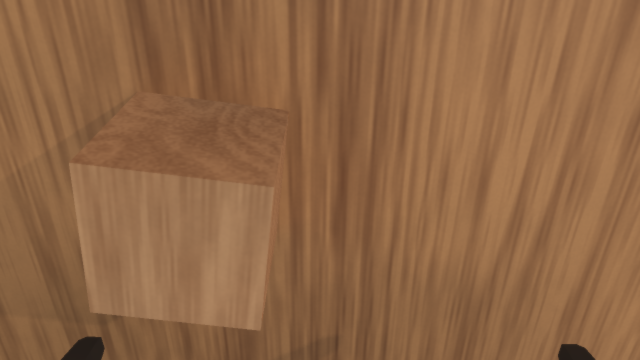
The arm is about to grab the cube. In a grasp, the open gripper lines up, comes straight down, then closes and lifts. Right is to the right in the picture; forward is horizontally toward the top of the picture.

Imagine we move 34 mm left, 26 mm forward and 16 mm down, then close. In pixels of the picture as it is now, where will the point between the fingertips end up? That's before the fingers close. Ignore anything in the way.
[178, 204]

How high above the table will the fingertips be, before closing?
18 mm

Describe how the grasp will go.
It's held firmly, and lifts cleanly.
